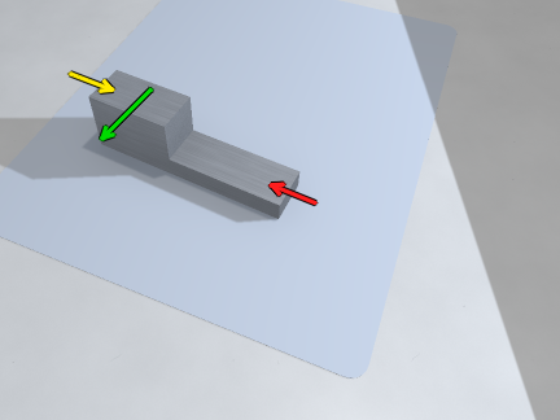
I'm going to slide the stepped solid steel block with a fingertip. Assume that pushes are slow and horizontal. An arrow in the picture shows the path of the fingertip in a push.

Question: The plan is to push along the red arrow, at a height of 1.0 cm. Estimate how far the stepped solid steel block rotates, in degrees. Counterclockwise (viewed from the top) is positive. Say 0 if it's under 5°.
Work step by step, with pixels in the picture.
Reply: The push goes from (315, 202) to (271, 185).
In the picture, it goes mostly left.
The center of mass is at (170, 136). Projected to the push's height, it's at (172, 146).
The push's line passes through the center of mass.
Pushing left, through the center of mass, slides it with almost no turn.
Answer: 0
